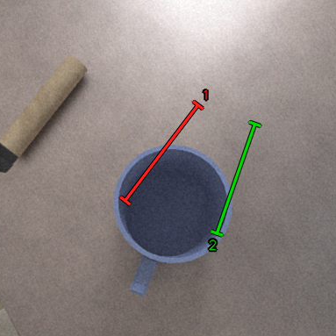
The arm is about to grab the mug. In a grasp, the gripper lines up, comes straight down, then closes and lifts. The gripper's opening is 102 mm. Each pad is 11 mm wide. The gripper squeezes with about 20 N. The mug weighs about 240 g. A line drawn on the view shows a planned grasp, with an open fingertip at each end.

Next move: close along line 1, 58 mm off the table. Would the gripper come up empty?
Yes.
